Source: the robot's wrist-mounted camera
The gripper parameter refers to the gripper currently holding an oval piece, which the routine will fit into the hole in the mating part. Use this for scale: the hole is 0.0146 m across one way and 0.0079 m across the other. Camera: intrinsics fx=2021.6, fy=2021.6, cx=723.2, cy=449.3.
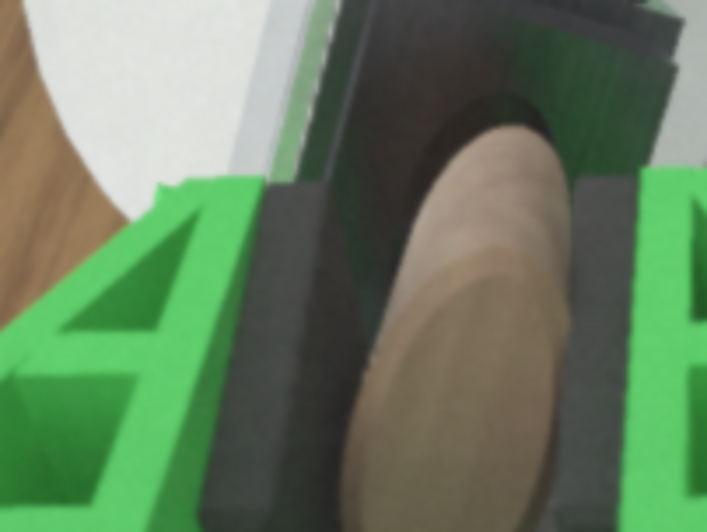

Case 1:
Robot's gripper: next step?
Swing the oval piece's rear end 5 deg to the right, pivoting on its tip. Then guide it straight in.
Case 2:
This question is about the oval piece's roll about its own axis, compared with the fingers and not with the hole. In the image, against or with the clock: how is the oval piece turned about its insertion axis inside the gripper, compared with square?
with the clock
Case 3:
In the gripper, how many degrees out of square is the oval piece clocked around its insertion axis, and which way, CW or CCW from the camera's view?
19° CW
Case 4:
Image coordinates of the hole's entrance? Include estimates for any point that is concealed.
x=474, y=233
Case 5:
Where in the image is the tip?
x=483, y=270
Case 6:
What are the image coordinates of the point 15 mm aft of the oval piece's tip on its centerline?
x=471, y=355
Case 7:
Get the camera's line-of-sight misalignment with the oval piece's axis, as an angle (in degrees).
13
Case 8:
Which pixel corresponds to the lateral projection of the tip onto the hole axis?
x=482, y=273
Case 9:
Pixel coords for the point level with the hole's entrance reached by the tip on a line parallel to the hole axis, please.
x=474, y=230
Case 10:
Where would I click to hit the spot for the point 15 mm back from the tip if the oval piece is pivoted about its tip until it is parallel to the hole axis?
x=503, y=361
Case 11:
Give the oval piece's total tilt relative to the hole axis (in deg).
5
